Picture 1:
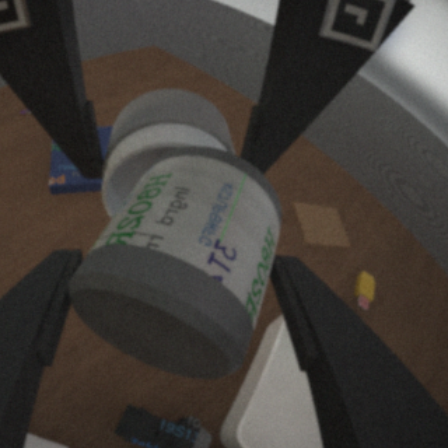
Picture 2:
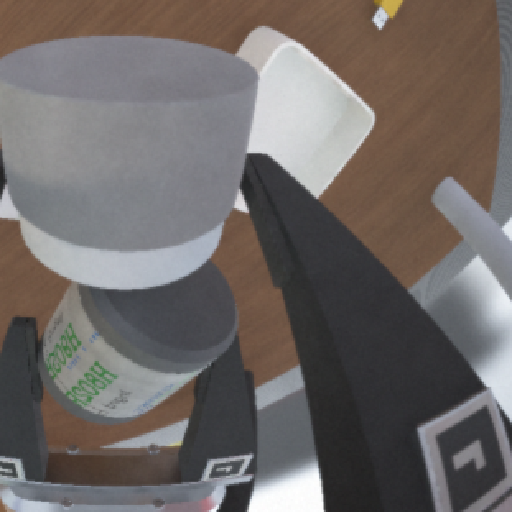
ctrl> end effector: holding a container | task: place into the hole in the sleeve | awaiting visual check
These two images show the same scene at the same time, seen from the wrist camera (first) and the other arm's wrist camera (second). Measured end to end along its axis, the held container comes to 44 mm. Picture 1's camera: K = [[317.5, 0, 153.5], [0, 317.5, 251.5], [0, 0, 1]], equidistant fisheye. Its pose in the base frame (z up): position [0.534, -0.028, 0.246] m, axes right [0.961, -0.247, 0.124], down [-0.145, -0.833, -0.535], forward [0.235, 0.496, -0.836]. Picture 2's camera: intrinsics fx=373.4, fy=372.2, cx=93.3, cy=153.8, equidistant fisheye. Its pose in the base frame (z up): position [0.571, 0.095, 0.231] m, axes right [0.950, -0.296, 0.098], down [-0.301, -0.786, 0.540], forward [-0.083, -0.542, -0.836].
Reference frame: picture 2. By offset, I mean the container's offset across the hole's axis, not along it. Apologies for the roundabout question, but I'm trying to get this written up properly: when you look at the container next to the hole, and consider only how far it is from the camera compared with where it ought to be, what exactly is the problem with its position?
It's too close to the camera

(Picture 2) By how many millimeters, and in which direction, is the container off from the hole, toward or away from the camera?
8.6 mm toward the camera

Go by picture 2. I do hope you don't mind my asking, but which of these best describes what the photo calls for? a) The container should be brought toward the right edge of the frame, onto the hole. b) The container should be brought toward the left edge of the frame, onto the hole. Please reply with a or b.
b

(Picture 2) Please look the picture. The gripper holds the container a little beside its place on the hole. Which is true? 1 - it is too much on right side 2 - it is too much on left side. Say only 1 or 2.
1

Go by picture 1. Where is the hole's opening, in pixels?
(170, 200)

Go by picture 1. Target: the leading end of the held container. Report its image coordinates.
(212, 203)

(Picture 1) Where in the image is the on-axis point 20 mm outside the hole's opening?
(169, 247)

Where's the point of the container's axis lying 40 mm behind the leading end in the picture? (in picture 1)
(155, 324)

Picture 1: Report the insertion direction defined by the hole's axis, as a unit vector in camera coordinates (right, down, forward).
[0.04, -0.79, 0.61]

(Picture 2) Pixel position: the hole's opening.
(121, 215)

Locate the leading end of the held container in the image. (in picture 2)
(171, 282)

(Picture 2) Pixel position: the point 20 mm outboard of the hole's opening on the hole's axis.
(118, 274)

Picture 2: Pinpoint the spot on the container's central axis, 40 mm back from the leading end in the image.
(104, 360)

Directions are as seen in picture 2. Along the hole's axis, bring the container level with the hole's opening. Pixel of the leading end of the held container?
(178, 245)

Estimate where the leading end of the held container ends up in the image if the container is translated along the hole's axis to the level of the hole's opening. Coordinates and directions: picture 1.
(208, 177)

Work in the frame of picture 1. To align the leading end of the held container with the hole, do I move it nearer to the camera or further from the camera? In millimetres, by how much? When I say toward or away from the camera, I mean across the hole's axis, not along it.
further, 9.0 mm

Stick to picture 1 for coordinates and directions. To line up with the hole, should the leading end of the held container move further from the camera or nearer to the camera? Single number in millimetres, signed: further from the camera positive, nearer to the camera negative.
9.0
